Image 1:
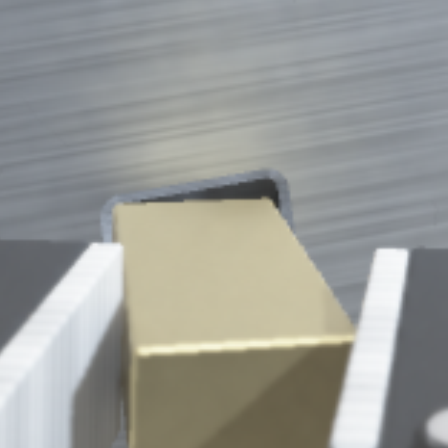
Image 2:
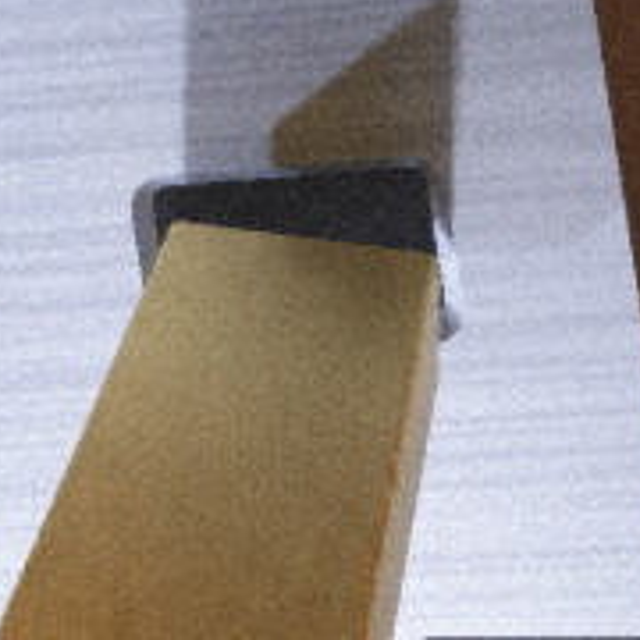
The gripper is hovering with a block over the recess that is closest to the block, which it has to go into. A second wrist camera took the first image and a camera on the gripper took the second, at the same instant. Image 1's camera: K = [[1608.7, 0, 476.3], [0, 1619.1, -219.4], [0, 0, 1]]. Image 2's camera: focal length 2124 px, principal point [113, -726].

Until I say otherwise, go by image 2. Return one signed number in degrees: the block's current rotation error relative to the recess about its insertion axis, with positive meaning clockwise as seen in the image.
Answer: 8.9
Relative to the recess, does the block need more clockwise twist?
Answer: No.
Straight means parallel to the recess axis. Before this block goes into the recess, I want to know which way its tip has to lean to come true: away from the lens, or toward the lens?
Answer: Away from the lens
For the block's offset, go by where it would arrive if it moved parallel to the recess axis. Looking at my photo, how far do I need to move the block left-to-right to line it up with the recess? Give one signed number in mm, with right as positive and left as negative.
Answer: -0.7 mm
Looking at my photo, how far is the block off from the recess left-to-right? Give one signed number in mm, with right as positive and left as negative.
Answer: +0.7 mm
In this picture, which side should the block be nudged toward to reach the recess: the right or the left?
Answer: It should be nudged toward the left.
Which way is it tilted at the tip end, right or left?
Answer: right
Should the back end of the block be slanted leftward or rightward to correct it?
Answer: It should be slanted rightward.
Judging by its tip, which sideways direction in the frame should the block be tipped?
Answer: Left
